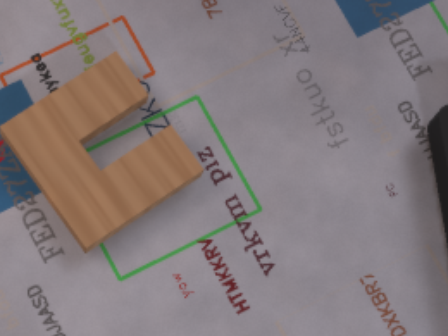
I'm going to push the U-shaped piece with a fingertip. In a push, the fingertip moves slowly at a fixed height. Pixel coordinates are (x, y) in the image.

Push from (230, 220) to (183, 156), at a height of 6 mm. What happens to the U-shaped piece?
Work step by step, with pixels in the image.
In the image, it goes mostly up.
The center of mass is at (96, 154).
The push's line passes right of the center of mass.
Pushing up, right of the center of mass, turns it counterclockwise.
Answer: It slides, and turns counterclockwise by about 15° (seen from above).
